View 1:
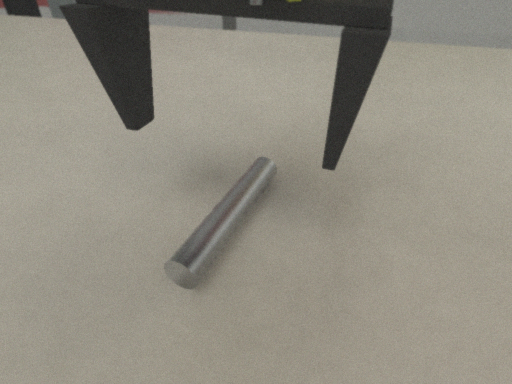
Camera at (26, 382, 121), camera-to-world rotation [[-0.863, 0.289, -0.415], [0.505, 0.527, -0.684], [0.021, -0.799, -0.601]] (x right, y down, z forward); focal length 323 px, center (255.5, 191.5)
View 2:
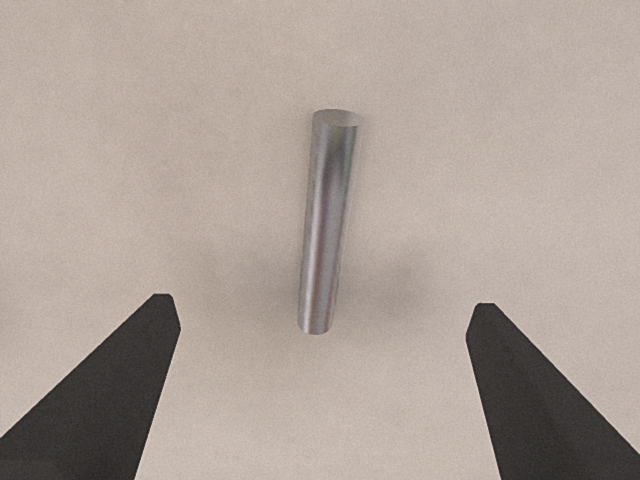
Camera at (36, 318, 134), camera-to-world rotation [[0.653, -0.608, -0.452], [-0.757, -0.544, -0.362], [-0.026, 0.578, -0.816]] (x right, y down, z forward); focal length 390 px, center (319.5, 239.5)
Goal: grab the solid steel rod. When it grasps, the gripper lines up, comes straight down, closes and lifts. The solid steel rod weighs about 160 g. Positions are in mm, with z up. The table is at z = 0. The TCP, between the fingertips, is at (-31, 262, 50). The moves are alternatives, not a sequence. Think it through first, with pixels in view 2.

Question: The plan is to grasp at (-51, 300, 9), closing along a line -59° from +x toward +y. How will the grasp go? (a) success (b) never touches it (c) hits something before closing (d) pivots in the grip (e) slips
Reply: Open fingertips: (94, 196) and (330, 234)
Their height above the table: 9 mm
Way in: a finger hits the solid steel rod at (327, 258).
Answer: c

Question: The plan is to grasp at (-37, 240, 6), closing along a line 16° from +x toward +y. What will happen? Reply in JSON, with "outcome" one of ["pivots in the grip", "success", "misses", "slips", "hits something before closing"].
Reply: Open fingertips: (313, 335) and (412, 186)
Their height above the table: 6 mm
Way in: clear.
The fingers overlap it by 11 mm from their tips.
They meet a corner or a slope.
That's too steep for friction to hold.
Answer: {"outcome": "slips"}

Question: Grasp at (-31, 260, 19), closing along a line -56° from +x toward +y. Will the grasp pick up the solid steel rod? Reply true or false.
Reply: Open fingertips: (208, 245) and (446, 270)
Their height above the table: 19 mm
Way in: clear.
Between the pads: nothing. They close 3 mm short of it.
Answer: false

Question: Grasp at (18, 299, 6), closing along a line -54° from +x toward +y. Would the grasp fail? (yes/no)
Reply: Open fingertips: (194, 55) and (484, 85)
Their height above the table: 6 mm
Way in: clear.
Between the pads: nothing. They close 6 mm to the side of it.
Answer: yes

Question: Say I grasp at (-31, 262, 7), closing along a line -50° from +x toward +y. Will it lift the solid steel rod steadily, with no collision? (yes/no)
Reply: Open fingertips: (212, 232) and (438, 238)
Their height above the table: 7 mm
Way in: clear.
The fingers overlap it by 9 mm from their tips.
Width at the pads: 17 mm
Once gripped, the pads press on it head-on.
Weight: about 160 g
Center of mass: (324, 237), 0 mm horizontally from the middle of where it's gripped
The pads can hold that.
Answer: yes
